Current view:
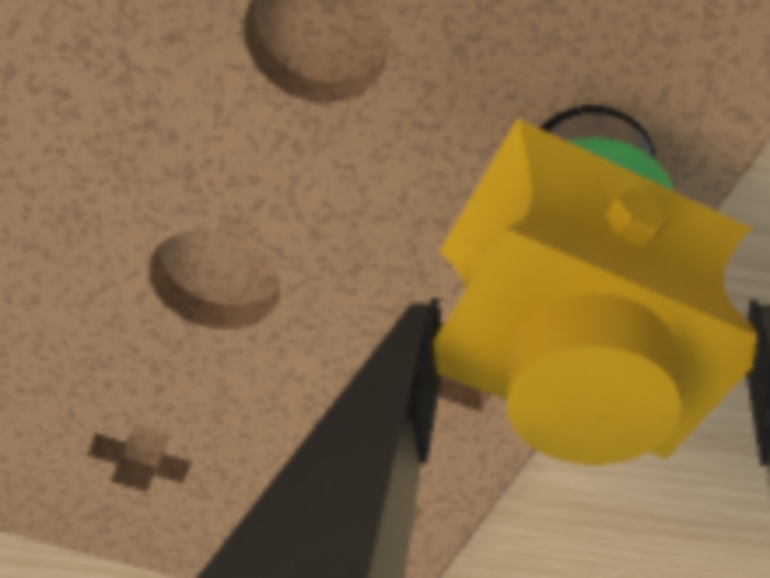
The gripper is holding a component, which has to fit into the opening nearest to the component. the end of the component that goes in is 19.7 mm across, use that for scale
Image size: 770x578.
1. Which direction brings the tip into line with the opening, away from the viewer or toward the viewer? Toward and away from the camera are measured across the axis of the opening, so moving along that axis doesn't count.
away

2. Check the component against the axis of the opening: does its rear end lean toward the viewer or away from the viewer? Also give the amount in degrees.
away, 1°

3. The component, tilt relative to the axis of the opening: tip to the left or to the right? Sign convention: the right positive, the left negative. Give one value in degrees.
+3

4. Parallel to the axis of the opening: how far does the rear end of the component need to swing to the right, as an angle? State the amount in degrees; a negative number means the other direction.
+3

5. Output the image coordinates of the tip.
(594, 161)

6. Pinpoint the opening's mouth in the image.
(590, 162)

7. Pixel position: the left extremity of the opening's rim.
(531, 166)

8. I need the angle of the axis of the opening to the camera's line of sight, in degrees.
33°

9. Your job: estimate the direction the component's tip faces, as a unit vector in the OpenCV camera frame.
[0.02, -0.63, 0.77]

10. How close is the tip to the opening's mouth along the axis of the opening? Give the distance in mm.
2.4 mm

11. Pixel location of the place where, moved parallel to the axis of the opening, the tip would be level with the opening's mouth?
(593, 153)
